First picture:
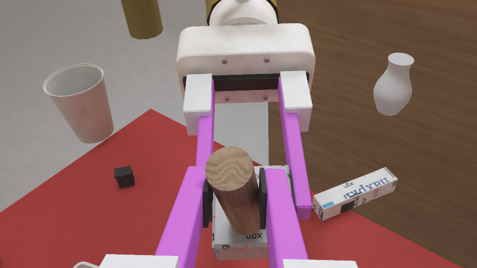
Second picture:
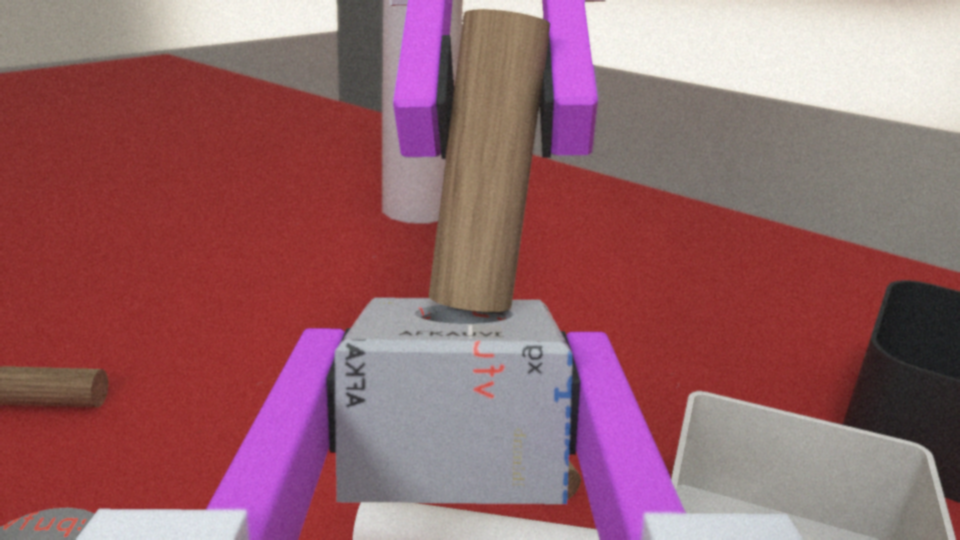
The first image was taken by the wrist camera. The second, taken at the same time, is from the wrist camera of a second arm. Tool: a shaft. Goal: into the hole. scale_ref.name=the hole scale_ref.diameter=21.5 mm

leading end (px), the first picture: [247, 217]
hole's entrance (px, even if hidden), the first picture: [249, 211]
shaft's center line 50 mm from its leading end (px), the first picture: [235, 185]
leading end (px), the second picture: [470, 301]
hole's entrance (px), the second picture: [464, 313]
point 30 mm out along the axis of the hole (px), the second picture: [465, 191]
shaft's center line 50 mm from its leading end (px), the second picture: [496, 101]
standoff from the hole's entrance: 2.1 mm
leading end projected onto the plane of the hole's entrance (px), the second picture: [470, 309]
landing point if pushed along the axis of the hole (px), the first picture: [247, 218]

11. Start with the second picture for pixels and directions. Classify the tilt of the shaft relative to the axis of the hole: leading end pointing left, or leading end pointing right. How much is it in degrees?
left, 6°

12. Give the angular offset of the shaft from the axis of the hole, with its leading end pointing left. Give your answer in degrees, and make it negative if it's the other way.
+6

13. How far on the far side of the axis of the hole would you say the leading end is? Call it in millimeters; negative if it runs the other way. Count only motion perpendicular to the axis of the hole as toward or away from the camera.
+4.7

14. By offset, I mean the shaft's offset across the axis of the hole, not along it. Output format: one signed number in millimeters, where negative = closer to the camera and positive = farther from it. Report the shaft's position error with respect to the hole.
4.7

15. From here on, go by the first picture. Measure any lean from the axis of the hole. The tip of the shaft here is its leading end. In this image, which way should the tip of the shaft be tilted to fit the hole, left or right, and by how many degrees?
Left, 6 degrees

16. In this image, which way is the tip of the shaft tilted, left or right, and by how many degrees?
Right, 6 degrees
